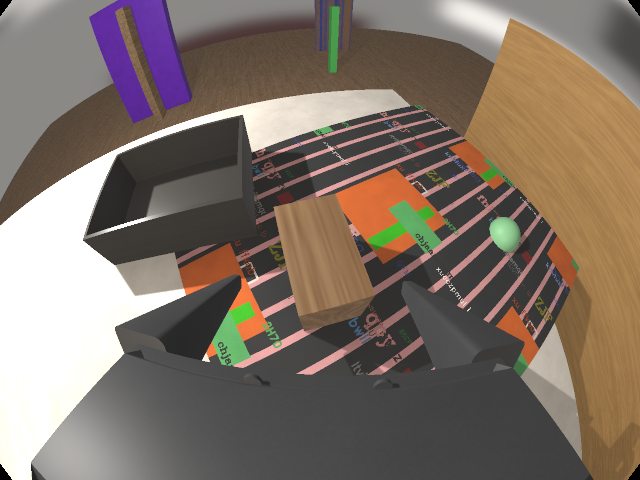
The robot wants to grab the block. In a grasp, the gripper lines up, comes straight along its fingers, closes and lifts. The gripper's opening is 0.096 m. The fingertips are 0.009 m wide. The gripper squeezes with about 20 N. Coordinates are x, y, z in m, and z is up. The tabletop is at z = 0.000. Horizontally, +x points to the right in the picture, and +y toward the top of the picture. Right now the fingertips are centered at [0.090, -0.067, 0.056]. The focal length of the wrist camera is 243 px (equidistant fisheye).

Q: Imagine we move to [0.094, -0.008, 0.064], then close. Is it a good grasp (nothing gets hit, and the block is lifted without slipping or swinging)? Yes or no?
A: No
